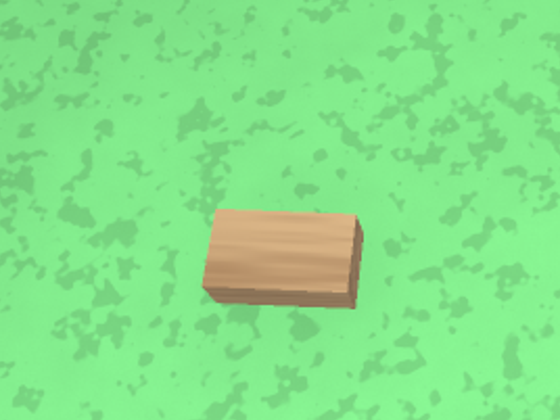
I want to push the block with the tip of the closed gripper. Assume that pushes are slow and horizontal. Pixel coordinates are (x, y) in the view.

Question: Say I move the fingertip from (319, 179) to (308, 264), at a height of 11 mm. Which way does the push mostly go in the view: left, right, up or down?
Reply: down

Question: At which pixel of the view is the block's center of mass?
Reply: (286, 259)

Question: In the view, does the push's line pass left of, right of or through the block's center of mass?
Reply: Right of it

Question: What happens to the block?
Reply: It slides, and turns clockwise by about 45° (seen from above).
